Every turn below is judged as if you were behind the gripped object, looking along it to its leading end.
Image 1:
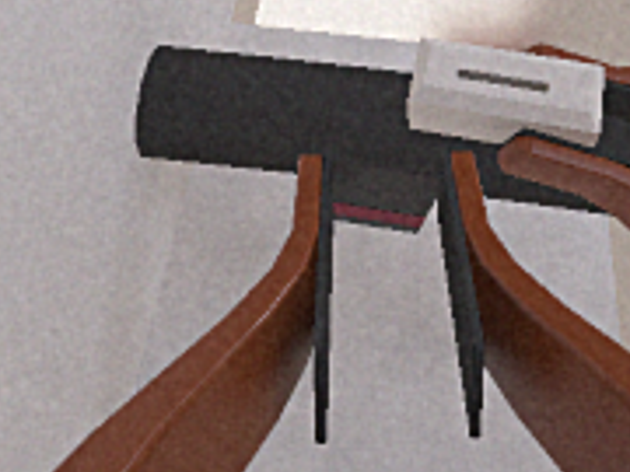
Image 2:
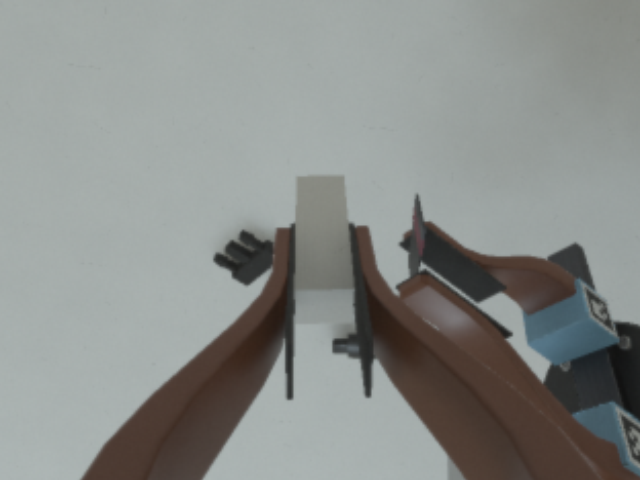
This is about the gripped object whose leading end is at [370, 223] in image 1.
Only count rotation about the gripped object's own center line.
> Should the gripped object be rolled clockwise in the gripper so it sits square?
No
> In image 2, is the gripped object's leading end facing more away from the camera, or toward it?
Toward
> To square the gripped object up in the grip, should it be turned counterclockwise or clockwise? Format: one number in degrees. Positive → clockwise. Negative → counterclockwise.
-8.9
